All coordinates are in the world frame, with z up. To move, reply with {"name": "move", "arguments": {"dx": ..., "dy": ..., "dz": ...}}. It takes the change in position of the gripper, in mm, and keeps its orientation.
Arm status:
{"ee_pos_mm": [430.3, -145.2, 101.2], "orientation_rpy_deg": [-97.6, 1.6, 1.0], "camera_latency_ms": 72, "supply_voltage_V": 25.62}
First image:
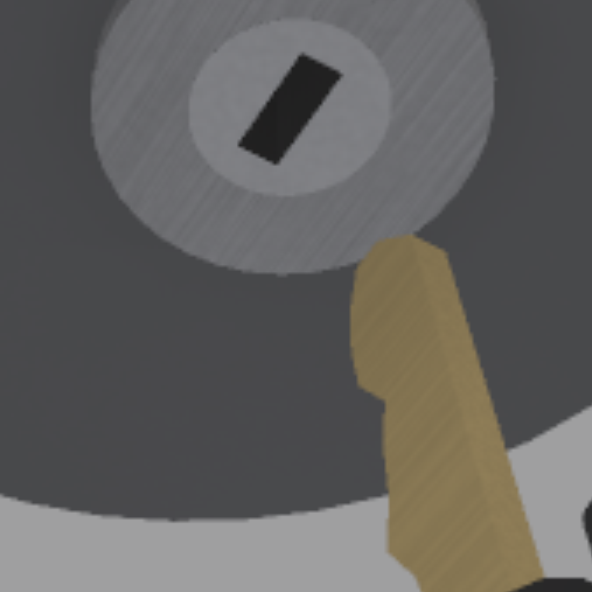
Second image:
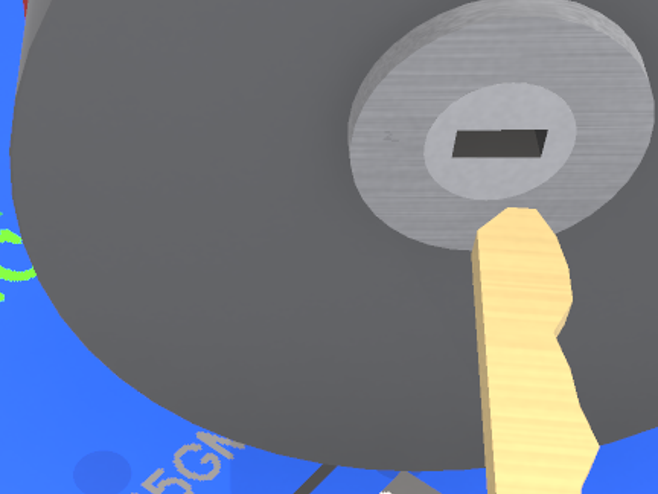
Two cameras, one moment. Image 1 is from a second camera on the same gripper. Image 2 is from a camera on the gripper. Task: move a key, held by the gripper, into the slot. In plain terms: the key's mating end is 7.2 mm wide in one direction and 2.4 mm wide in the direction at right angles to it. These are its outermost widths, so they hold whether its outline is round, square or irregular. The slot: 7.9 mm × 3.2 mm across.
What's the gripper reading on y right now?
-145.2
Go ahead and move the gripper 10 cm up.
{"name": "move", "arguments": {"dx": 0.0, "dy": 0.0, "dz": 100.0}}
